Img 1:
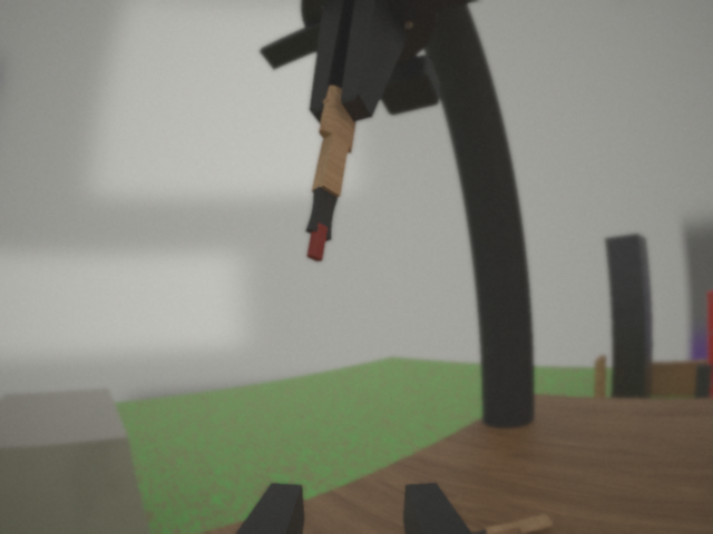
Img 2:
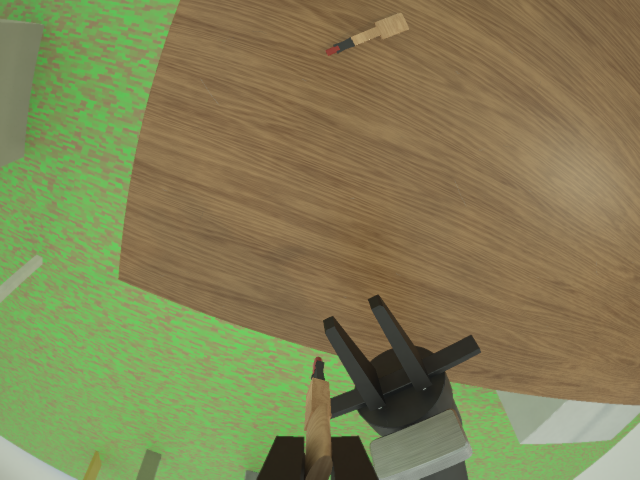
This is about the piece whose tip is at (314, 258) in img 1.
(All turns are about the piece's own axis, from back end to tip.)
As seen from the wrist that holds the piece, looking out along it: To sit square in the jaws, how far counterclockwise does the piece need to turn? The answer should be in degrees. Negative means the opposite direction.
+17.1
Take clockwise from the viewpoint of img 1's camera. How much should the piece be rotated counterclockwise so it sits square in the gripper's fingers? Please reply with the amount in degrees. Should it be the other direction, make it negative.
-17.1
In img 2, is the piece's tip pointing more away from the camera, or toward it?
Away
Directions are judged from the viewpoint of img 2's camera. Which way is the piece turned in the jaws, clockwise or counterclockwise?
Clockwise
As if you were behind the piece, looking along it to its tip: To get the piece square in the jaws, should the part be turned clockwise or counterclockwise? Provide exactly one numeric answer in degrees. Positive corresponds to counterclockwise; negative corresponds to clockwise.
+17.1
